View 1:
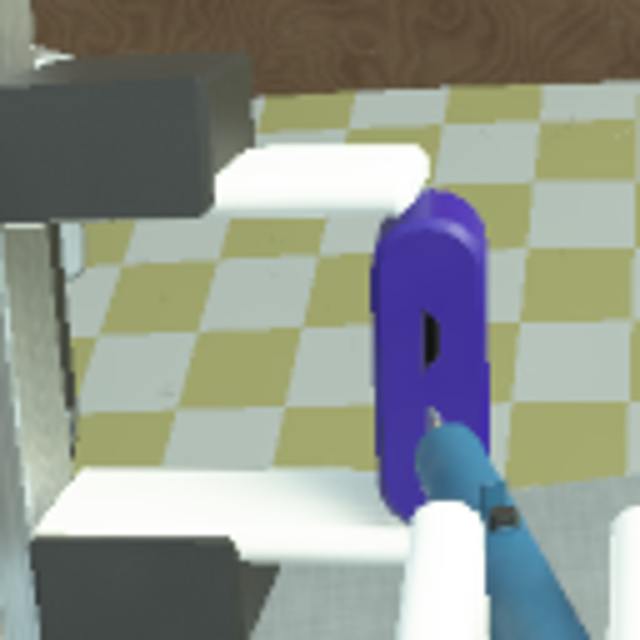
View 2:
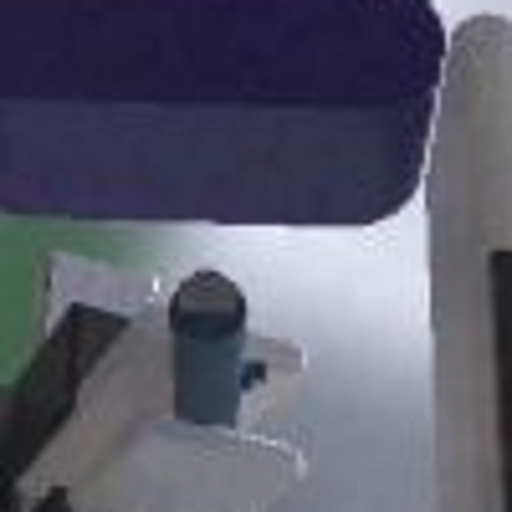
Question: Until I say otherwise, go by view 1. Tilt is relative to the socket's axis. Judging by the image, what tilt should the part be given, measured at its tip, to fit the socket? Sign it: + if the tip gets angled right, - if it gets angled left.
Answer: 11°
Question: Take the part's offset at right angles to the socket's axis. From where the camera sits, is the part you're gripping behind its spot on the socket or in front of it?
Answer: Behind
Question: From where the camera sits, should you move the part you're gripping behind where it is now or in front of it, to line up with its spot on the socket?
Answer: In front
